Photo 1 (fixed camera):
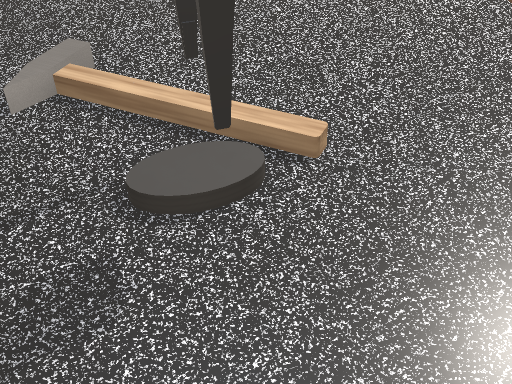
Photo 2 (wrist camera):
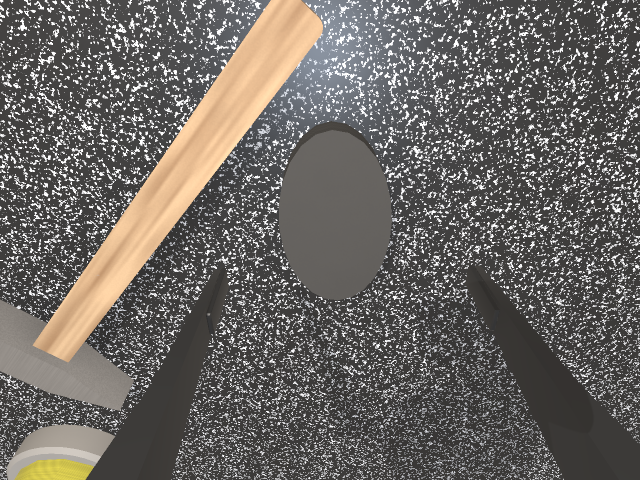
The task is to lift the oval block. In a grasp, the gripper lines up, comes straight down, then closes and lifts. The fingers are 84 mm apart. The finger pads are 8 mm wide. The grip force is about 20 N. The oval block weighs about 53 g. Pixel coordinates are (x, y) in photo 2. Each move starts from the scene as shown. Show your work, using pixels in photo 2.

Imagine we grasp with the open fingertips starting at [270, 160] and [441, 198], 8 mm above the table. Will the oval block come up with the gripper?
Way in: clear.
The fingers overlap it by 7 mm from their tips.
Width at the pads: 48 mm
Once gripped, the pads press on it about 20° from head-on.
Weight: about 53 g
Center of mass: [334, 218], 22 mm horizontally from the middle of where it's gripped
The pads can hold that.
Answer: Yes.

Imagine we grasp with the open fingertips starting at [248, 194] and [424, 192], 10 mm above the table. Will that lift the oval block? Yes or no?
Way in: clear.
The fingers overlap it by 5 mm from their tips.
Width at the pads: 52 mm
Once gripped, the pads press on it about 5° from head-on.
Weight: about 53 g
Center of mass: [334, 218], 14 mm horizontally from the middle of where it's gripped
The pads can hold that.
Answer: Yes

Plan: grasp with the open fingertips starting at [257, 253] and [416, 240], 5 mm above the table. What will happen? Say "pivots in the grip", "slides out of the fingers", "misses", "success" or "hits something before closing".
Way in: clear.
The fingers overlap it by 10 mm from their tips.
Width at the pads: 51 mm
Once gripped, the pads press on it about 15° from head-on.
Weight: about 53 g
Center of mass: [334, 218], 18 mm horizontally from the middle of where it's gripped
The pads can hold that.
Answer: success

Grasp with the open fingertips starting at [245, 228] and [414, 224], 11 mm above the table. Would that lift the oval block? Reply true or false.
Way in: clear.
The fingers overlap it by 4 mm from their tips.
Width at the pads: 54 mm
Once gripped, the pads press on it head-on.
Weight: about 53 g
Center of mass: [334, 218], 3 mm horizontally from the middle of where it's gripped
The pads can hold that.
Answer: true

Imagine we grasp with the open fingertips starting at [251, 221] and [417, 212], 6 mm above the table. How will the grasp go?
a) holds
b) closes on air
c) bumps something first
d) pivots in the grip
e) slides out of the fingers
Way in: clear.
The fingers overlap it by 9 mm from their tips.
Width at the pads: 54 mm
Once gripped, the pads press on it head-on.
Weight: about 53 g
Center of mass: [334, 218], 1 mm horizontally from the middle of where it's gripped
The pads can hold that.
Answer: a

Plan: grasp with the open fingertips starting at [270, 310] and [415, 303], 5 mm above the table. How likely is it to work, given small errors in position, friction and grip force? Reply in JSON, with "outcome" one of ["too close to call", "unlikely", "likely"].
Way in: clear.
Between the pads: nothing. They close 9 mm to the side of it.
Answer: {"outcome": "unlikely"}
